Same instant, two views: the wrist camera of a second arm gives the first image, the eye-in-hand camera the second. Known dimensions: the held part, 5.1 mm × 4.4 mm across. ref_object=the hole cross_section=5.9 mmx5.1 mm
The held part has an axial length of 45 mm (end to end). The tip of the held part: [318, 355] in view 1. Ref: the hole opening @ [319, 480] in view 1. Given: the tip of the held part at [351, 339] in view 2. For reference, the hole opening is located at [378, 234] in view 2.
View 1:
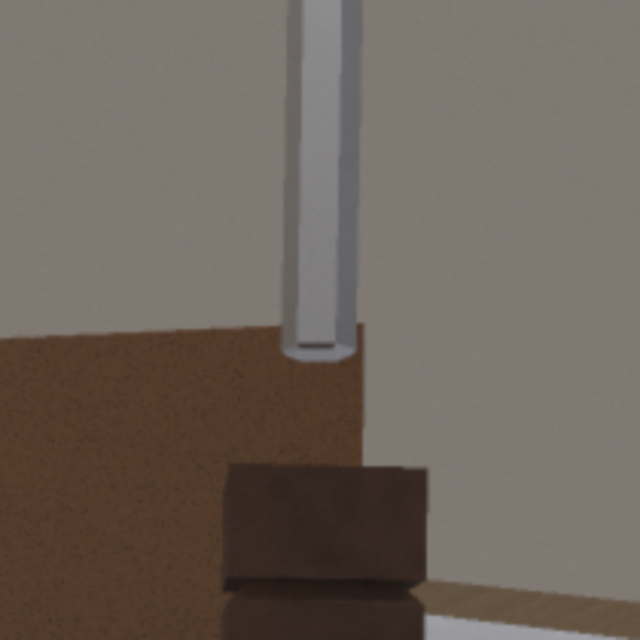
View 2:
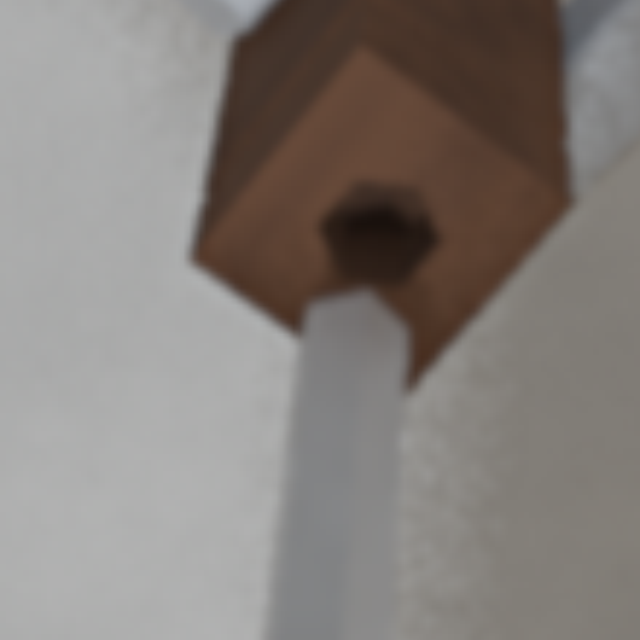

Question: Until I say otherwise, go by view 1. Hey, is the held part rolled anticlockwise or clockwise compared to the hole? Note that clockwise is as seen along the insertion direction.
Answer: anticlockwise

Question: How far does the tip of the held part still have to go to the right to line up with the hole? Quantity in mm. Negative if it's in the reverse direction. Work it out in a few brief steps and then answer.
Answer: Tip at [318, 355], hole at [319, 480]
Gap along the axis ≈ 8.8 mm
Pushed straight in, it lands at [315, 484]
Its miss has a component of 3.5 px to the left
Scale that way ≈ 14.83 px/mm
Offset = 3.5 / 14.83 = 0.2 mm
Final answer: 0.2

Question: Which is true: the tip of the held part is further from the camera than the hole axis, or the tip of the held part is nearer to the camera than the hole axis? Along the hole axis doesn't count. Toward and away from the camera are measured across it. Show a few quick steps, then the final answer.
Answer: View 1: tip at [318, 355], hole at [319, 480]
View 2: tip at [351, 339], hole at [378, 234]
Let g be the gap along the axis, d the offset away from view 1's camera, and s the offset to the right in view 1
s ≈ -0.2 mm
In view 1 it looks 8.4 mm out along the axis: 0.99 g - 0.15 d = 8.4
In view 2 it looks 4.7 mm out along the axis: 0.38 g + 0.71 d - 0.58 s = 4.7
Solving: g = 8.8 mm, d = 1.8 mm
Final answer: further

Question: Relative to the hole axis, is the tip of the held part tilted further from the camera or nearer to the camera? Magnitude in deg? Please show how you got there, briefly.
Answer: Tip at [318, 355]
20 mm back along its center line: [323, 60]
If it were straight, that would be at [323, 60]
The difference has a component of 0.0 px nearer to the camera
At about 5.99 px/mm, that's 0.0 / 5.99 = 0.0 mm
Its tail end leans asin(0.0 / 20) = 0° that way
Final answer: 0°
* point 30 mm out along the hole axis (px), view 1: [327, 31]
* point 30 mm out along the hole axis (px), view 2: [357, 536]
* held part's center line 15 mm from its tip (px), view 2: [338, 494]
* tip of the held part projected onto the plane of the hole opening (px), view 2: [358, 261]
